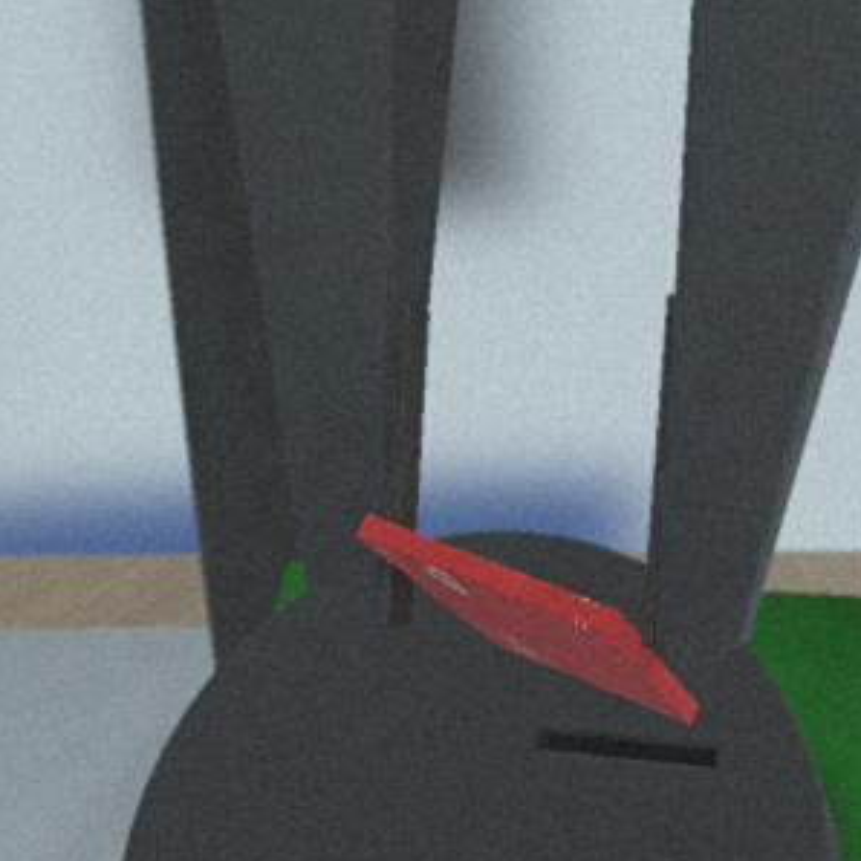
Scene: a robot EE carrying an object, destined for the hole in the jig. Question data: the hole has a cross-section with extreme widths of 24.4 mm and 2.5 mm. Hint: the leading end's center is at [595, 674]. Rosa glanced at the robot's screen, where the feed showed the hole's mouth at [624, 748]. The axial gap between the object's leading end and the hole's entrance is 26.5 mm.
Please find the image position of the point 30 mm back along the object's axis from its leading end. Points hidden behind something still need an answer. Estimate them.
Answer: [490, 579]

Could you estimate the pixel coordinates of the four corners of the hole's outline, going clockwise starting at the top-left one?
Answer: [539, 730], [717, 748], [715, 767], [535, 747]

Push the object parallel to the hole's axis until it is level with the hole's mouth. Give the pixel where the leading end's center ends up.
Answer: [652, 742]

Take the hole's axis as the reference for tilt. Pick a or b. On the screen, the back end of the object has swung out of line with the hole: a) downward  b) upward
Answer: a

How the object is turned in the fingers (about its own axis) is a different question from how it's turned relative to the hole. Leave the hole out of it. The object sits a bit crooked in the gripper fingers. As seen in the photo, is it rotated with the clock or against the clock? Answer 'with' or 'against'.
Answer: with

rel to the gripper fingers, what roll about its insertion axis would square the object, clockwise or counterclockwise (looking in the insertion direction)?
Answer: counterclockwise

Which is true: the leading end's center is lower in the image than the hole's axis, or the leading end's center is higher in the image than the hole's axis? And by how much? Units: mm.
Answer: higher, 1 mm

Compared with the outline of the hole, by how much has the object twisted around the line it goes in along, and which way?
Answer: Clockwise, 17°.

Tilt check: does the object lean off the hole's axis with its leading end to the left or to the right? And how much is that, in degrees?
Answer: 0 degrees
